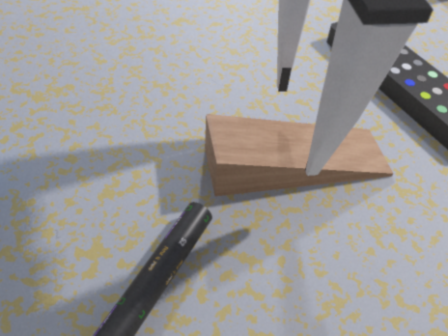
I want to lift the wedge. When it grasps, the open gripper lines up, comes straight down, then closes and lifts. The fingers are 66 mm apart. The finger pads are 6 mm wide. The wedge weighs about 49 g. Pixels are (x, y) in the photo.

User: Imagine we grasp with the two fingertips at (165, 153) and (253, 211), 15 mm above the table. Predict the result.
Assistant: A finger catches its edge, and pushes it aside.
